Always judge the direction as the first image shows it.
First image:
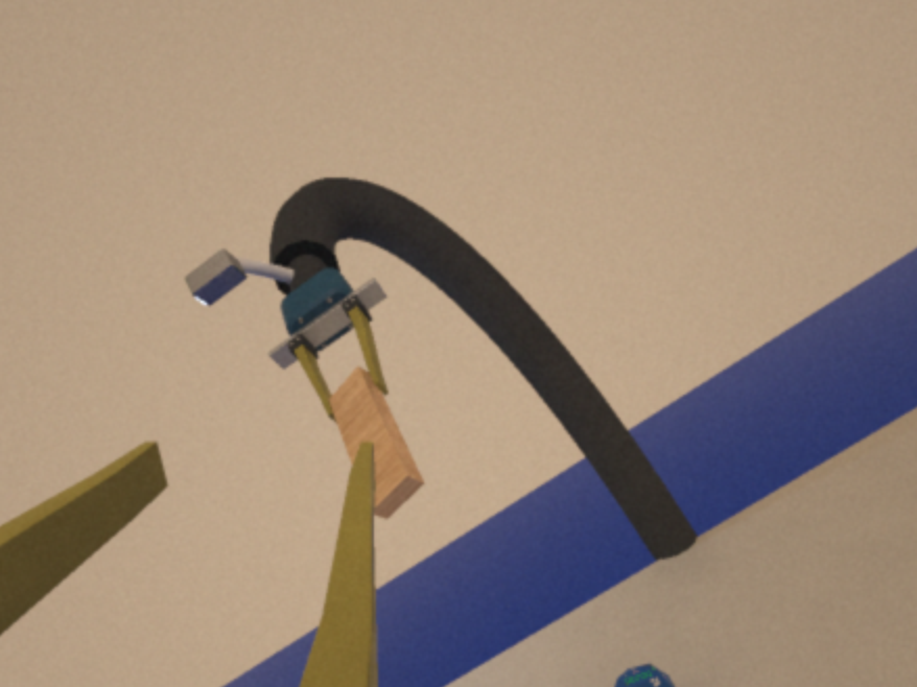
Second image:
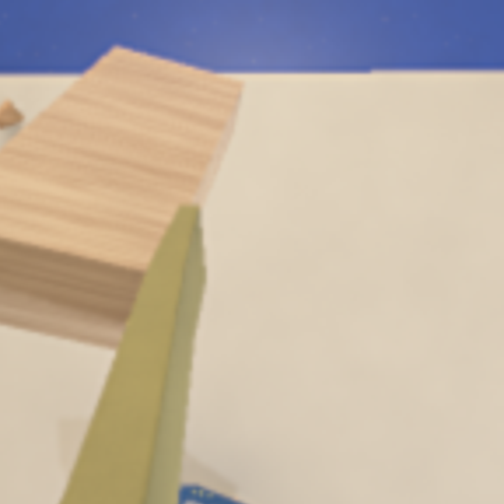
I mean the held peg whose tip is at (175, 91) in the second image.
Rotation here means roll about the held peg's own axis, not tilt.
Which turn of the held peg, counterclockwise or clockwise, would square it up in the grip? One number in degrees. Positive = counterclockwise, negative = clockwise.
-16
